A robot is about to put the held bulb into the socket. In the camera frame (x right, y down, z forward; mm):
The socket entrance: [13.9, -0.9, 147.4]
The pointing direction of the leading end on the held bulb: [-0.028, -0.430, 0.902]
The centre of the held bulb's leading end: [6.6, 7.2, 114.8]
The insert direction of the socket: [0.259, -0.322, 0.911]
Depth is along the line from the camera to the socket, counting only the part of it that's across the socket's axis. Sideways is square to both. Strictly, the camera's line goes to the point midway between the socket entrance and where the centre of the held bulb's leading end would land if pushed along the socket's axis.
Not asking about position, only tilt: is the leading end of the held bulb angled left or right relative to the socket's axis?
Left
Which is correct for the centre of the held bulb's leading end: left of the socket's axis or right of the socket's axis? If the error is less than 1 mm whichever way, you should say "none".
none
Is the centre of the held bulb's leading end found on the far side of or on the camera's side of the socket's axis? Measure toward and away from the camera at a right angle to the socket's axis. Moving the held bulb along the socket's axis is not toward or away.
Camera's side
